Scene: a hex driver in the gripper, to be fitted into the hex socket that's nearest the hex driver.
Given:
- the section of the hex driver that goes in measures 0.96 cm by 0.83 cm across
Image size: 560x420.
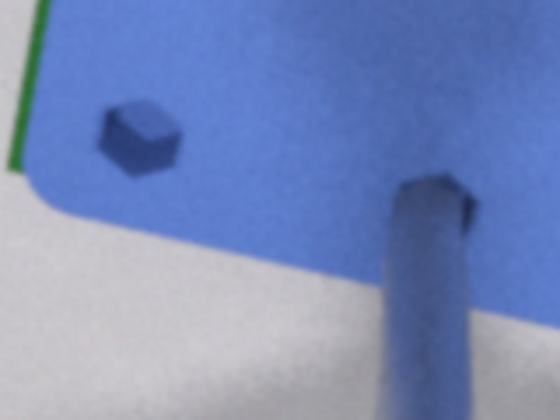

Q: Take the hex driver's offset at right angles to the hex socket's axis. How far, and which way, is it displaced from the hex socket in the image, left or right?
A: 1.0 mm left

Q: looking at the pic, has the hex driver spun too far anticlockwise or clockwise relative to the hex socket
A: anticlockwise
